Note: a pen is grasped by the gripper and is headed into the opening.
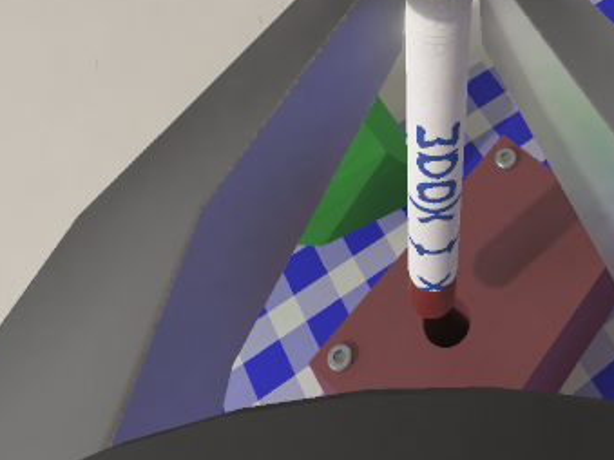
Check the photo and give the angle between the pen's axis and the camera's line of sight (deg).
24
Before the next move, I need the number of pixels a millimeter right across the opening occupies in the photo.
4.1
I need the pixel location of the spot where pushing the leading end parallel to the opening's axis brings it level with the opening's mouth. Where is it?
x=436, y=316
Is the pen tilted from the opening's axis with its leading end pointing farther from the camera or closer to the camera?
closer
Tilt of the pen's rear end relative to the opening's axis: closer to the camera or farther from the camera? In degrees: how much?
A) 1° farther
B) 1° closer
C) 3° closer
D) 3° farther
D
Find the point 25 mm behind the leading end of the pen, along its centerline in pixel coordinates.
x=433, y=243
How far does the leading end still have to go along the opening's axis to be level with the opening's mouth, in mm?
13.4 mm
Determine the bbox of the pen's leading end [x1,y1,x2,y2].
[413, 277, 451, 316]
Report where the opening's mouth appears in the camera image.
x=446, y=321
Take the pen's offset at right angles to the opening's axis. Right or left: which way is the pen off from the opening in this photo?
It's off to the left.
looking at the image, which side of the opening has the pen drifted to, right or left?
left
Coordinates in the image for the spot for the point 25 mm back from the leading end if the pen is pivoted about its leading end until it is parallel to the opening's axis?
x=423, y=253
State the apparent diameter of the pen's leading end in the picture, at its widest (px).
39
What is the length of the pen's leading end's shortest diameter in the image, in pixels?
37
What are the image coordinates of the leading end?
x=432, y=296
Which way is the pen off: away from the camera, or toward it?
away
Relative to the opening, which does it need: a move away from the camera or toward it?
toward
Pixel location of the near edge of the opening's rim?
x=451, y=346
